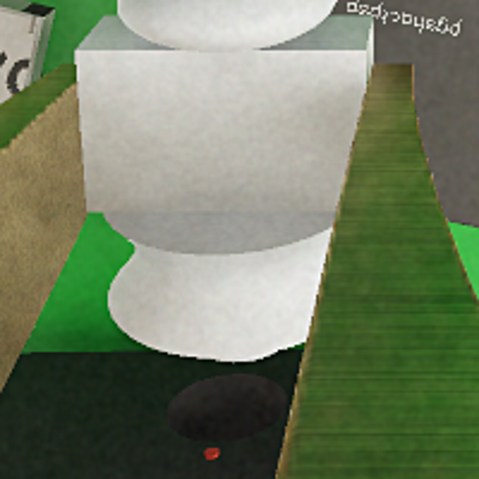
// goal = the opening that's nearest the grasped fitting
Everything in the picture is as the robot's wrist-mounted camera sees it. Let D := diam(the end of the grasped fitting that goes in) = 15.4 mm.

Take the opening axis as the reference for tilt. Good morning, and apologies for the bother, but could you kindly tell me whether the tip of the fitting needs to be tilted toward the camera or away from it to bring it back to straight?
Toward
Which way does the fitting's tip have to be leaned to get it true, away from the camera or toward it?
Toward
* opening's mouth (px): (227, 406)
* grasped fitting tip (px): (242, 331)
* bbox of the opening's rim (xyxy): [166, 374, 287, 441]
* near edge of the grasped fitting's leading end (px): (244, 361)
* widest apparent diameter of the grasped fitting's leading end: 102 px
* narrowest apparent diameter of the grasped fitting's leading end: 57 px
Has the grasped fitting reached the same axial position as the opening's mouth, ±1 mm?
no
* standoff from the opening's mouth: 12 mm
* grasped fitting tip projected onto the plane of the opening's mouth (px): (246, 406)
